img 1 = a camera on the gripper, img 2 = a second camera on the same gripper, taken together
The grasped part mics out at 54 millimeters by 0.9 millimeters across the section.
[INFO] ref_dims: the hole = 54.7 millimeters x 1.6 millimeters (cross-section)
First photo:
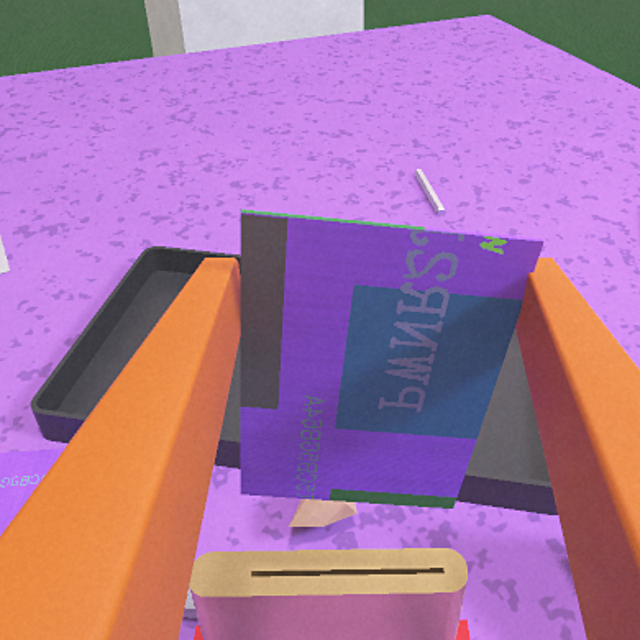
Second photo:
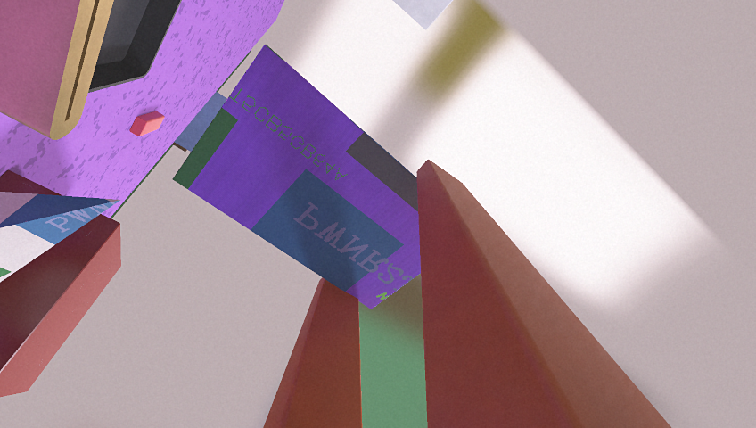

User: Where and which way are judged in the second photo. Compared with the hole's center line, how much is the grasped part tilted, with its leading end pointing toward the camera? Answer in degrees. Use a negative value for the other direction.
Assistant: 1
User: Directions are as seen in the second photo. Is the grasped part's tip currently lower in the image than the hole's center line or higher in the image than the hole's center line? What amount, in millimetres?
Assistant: 0 mm
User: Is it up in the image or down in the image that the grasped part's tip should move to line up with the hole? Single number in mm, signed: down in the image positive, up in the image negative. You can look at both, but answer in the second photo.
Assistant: 0
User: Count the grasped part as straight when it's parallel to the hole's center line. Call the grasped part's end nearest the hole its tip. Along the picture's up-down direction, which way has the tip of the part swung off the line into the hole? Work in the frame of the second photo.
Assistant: Upward
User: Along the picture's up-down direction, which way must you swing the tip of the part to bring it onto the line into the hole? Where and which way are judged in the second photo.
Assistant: Downward
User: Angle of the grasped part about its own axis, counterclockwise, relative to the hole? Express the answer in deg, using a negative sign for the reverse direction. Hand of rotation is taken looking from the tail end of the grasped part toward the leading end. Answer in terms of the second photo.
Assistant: -2
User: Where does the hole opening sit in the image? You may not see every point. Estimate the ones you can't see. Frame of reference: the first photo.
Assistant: (348, 572)
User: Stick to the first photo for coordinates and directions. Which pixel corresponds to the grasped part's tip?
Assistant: (348, 500)
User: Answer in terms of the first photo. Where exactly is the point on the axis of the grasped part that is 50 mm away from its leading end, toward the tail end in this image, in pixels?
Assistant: (370, 365)
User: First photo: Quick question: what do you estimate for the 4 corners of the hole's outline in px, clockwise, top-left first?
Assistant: (254, 571), (441, 568), (442, 573), (253, 576)
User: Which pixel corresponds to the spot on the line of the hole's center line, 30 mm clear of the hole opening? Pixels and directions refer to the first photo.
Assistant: (348, 510)
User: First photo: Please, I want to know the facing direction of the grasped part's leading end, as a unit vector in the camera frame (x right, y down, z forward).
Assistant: [-0.12, 0.79, 0.60]
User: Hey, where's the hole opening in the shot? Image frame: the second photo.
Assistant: (87, 39)
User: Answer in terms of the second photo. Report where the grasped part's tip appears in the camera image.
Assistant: (213, 118)
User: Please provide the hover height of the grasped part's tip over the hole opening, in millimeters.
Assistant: 34 mm
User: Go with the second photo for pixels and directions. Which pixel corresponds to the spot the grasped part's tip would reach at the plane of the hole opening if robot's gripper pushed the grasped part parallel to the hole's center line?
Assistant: (87, 39)
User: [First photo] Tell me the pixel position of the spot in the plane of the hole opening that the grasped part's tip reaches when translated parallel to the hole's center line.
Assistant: (347, 572)
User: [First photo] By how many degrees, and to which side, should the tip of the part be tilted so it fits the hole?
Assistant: 5° to the right
